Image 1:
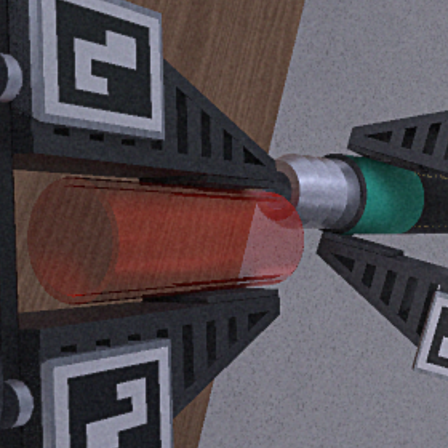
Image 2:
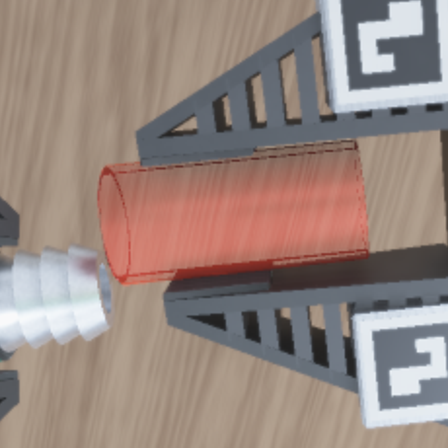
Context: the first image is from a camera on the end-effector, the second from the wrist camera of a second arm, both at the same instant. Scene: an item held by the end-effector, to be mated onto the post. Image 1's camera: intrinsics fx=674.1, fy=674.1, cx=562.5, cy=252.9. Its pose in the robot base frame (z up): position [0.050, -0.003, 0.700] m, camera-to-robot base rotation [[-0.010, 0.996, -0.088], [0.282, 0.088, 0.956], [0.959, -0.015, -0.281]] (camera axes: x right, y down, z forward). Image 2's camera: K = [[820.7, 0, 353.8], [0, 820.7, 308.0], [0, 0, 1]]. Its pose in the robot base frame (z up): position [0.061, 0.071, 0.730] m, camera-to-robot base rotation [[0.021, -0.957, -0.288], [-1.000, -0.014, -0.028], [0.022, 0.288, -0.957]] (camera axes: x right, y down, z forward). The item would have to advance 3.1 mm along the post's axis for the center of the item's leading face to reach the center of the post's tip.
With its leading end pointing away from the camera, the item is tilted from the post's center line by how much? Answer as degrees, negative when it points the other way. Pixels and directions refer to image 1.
5

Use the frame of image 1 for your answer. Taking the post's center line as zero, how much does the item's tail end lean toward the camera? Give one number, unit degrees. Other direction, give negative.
5

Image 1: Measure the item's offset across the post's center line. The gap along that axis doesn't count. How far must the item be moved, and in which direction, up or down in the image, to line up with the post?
9 mm up

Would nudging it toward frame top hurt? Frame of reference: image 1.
No
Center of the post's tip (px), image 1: (277, 190)
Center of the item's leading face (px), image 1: (266, 238)
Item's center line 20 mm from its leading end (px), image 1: (175, 239)
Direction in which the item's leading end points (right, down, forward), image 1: [0.32, -0.03, 0.95]
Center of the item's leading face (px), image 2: (115, 225)
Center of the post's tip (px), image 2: (105, 288)
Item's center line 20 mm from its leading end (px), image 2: (250, 211)
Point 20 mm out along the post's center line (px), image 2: (238, 271)
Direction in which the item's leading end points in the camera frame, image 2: [-0.99, 0.11, -0.03]
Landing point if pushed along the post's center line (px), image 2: (93, 228)
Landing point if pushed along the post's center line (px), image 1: (279, 238)
